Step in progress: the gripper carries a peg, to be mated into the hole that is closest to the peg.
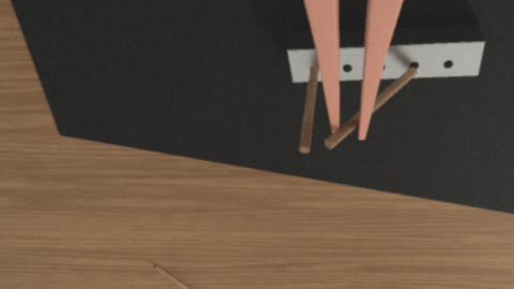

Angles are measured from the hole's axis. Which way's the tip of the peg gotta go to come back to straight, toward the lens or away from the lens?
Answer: Toward
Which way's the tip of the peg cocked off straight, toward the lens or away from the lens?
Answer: Away
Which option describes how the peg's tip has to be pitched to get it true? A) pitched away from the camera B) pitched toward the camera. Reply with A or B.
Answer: B
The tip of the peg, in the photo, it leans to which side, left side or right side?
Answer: right
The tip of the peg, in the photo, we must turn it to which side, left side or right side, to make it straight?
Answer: left
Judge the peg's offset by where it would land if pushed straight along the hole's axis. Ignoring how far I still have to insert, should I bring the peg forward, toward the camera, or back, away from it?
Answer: I should bring it forward.
